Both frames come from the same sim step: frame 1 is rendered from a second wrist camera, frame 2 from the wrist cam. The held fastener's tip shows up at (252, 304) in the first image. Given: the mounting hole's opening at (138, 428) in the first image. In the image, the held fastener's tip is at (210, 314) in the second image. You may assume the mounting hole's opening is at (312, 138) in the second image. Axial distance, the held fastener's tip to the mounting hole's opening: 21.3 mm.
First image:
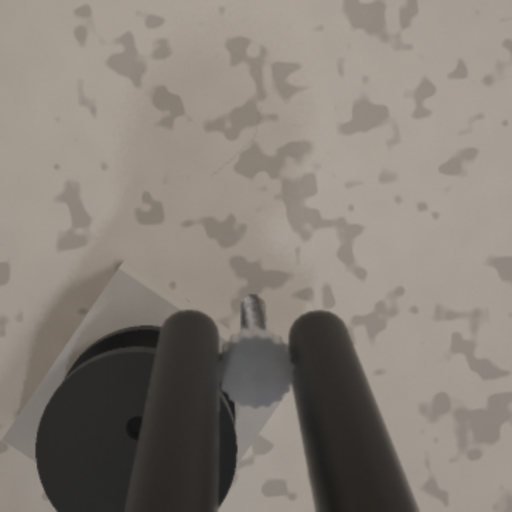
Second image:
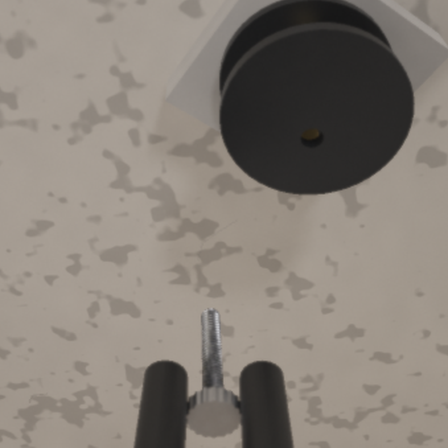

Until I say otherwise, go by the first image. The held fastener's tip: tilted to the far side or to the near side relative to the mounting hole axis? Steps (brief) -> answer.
Tip at (252, 304)
20 mm back along its center line: (255, 356)
If it were straight, that would be at (260, 342)
The difference has a component of 14.9 px to the far side
At about 7.57 px/mm, that's 14.9 / 7.57 = 2.0 mm
Its rear end leans asin(2.0 / 20) = 6° that way, so its tip points to the near side
Answer: near side
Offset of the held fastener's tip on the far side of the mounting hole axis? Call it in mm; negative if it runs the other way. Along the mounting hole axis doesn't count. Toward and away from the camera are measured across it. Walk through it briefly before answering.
The first image: tip at (252, 304), mounting hole at (138, 428)
The second image: tip at (210, 314), mounting hole at (312, 138)
Let g be the gap along the axis, d the offset away from the first image's camera, and s the offset to the right in the first image
s ≈ 17.3 mm
In the first image it looks -22.3 mm out along the axis: 0.42 g + 0.9 d - 0.14 s = -22.3
In the second image it looks 30.8 mm out along the axis: 0.56 g - 0.76 d - 0.33 s = 30.8
Solving: g = 21.6 mm, d = -32.1 mm
Answer: -32.1
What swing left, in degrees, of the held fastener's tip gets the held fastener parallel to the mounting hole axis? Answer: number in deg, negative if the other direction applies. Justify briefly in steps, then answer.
Tip at (252, 304)
20 mm back along its center line: (255, 356)
If it were straight, that would be at (260, 342)
The difference has a component of 3.4 px left
At about 7.66 px/mm, that's 3.4 / 7.66 = 0.4 mm
Its rear end leans asin(0.4 / 20) = 1° that way, so its tip points right
Answer: 1
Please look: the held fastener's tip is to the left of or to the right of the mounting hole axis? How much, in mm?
17.3 mm right
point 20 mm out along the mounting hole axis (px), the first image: (123, 481)
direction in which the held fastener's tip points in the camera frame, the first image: [0.03, -0.14, 0.99]
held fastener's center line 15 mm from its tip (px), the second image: (212, 373)
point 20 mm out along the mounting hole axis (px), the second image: (326, 198)
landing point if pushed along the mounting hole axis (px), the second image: (211, 243)
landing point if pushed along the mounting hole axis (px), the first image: (247, 277)
